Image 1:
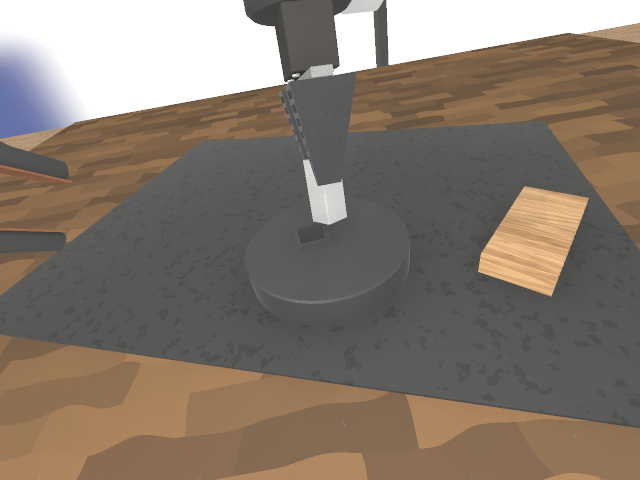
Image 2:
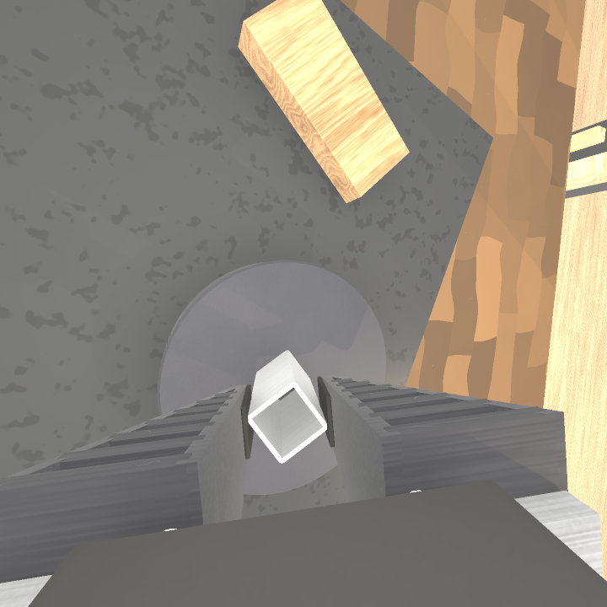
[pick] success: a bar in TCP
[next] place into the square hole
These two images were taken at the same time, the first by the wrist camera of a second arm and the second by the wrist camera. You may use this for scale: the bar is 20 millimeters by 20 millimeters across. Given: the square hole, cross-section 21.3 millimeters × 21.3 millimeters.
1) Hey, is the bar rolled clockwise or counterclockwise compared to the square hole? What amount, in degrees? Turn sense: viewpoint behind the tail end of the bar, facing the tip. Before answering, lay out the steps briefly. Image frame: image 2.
Across its tip, its midline runs from (267, 389) to (299, 364)
Matched to the square hole, that would run from (263, 379) to (303, 374)
So it's rolled about 31° counterclockwise
Answer: 31 degrees counterclockwise
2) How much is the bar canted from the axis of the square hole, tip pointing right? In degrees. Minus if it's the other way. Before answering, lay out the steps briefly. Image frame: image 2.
Tip at (283, 377)
30 mm back along its center line: (285, 401)
If it were straight, that would be at (306, 402)
The difference has a component of 19.5 px left
At about 2.43 px/mm, that's 19.5 / 2.43 = 8.0 mm
Its tail end leans asin(8.0 / 30) = 15° that way, so its tip points right
Answer: 15
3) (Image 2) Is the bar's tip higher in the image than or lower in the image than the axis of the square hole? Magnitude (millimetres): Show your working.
Tip at (283, 377), square hole at (284, 402)
Gap along the axis ≈ 7.6 mm
Pushed straight in, it lands at (279, 372)
Its miss has a component of 30.5 px up in the image
Scale that way ≈ 1.87 px/mm
Offset = 30.5 / 1.87 = 16.3 mm
Answer: 16.3 mm higher
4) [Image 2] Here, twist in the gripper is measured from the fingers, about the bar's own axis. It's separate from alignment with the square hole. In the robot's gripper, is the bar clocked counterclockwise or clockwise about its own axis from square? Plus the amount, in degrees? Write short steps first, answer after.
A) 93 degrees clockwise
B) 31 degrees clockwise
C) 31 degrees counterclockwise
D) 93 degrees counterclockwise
Across its tip, its midline runs from (267, 389) to (299, 364)
Square in the fingers, that would run from (263, 379) to (303, 374)
So it's rolled about 31° counterclockwise
Answer: C
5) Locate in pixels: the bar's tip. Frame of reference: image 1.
(330, 218)
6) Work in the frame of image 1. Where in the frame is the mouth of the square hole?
(311, 232)
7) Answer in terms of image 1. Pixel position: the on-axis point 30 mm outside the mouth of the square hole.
(304, 200)
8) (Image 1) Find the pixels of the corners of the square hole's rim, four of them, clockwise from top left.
(296, 229), (321, 222), (328, 236), (301, 244)
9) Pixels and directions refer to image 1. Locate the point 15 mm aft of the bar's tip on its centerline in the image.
(327, 200)
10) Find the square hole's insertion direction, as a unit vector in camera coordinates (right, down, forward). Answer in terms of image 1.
[0.14, 0.79, 0.59]
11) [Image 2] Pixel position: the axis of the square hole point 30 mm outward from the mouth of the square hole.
(305, 431)
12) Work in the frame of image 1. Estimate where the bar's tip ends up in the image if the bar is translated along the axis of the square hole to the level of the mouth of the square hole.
(331, 226)
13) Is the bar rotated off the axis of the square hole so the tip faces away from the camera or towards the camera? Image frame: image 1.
Towards
